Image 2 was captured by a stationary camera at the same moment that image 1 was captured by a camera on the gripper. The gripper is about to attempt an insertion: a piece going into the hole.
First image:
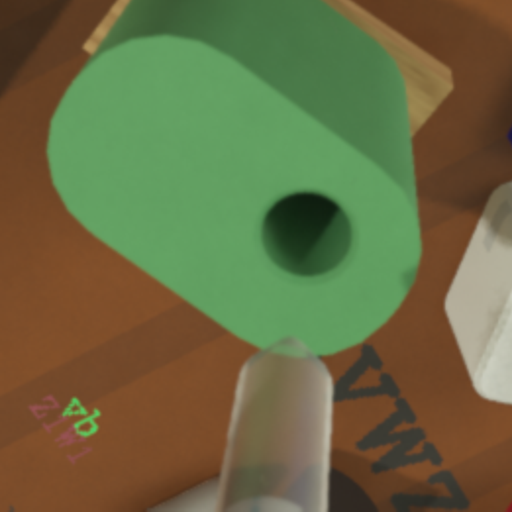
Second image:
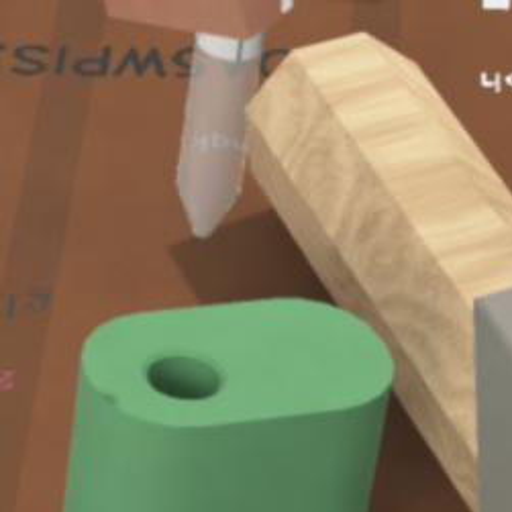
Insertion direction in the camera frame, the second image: [-0.24, 0.75, 0.62]
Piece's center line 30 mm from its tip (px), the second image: (228, 47)
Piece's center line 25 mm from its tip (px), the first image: (271, 501)
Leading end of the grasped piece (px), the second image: (201, 232)
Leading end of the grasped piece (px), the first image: (290, 346)
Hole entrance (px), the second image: (184, 374)
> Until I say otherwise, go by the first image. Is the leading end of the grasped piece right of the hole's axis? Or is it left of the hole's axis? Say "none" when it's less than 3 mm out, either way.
none
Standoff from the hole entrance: 24.0 mm
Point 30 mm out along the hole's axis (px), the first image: (292, 371)
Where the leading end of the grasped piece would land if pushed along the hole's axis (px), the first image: (301, 242)
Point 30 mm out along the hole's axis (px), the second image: (209, 200)
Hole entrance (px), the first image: (306, 237)
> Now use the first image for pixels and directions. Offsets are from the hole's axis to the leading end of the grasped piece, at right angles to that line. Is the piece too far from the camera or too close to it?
Too far from the camera, by 0.7 mm.
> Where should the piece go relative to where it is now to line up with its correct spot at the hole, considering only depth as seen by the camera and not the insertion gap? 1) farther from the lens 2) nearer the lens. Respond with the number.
2
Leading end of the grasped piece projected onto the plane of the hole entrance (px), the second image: (182, 370)
